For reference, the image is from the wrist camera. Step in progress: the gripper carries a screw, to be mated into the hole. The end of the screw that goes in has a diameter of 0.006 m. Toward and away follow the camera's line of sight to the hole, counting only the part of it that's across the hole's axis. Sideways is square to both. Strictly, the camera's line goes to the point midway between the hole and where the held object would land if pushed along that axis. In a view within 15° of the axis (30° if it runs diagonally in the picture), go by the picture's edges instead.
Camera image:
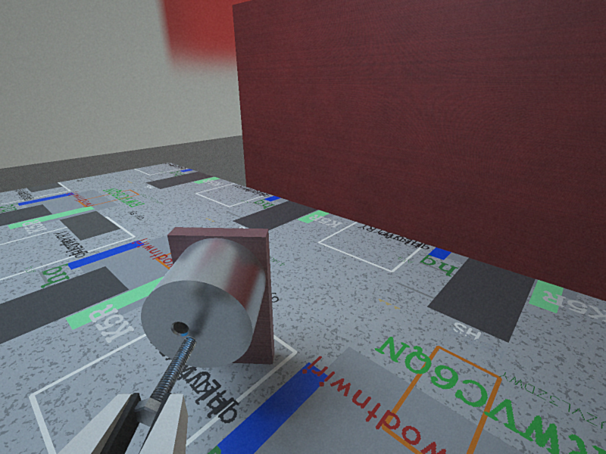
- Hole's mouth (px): [180, 329]
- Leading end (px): [190, 340]
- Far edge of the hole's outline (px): [177, 334]
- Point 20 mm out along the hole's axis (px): [160, 364]
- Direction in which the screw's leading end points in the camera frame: [0.10, -0.41, 0.91]
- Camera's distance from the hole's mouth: 16.3 cm
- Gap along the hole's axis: 0.26 cm
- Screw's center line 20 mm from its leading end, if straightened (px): [172, 378]
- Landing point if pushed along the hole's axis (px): [193, 336]

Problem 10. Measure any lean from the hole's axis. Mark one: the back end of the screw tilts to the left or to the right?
left

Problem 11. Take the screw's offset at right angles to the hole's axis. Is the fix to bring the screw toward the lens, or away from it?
Toward the lens, 1.3 mm.

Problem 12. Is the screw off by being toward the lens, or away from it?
Away from the lens, 1.3 mm.
